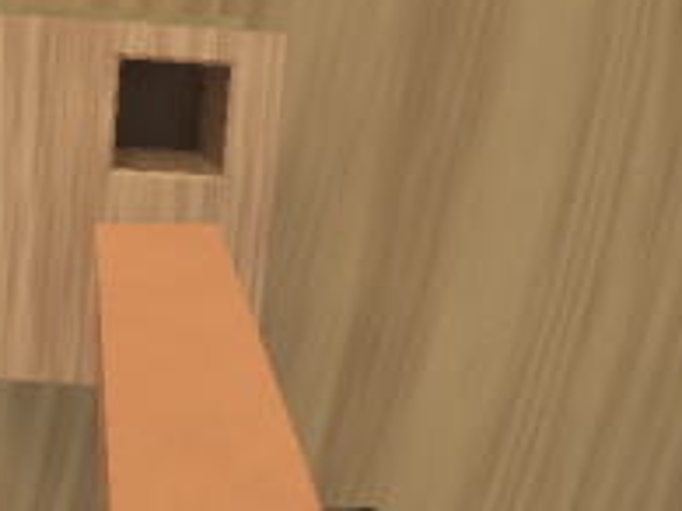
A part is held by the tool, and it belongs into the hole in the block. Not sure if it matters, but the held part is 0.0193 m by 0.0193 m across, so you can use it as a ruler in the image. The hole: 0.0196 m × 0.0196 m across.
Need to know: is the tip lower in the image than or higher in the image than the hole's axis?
lower
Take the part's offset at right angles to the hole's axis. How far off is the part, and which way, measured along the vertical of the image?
24.4 mm toward the bottom
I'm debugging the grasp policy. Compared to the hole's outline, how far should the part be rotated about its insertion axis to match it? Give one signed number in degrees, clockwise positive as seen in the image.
4°
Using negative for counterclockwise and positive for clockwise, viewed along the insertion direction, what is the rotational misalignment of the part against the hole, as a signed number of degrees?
-4°
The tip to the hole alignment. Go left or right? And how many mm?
right, 4.3 mm
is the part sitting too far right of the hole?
no
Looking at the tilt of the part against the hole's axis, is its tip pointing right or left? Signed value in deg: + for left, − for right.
-1
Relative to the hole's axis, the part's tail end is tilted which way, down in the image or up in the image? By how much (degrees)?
down, 9°
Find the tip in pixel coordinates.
(155, 280)
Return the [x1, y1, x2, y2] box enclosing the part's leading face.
[94, 223, 217, 334]
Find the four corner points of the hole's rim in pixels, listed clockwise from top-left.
(120, 58), (231, 66), (222, 177), (112, 170)
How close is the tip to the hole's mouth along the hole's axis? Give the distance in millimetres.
Hard to tell when looking along the axis: probably 11 to 31 mm. A side view would help.
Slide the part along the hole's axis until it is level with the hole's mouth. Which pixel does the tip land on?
(146, 255)
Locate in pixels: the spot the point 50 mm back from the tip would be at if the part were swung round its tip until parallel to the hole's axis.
(191, 385)
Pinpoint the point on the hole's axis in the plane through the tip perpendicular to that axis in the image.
(184, 129)
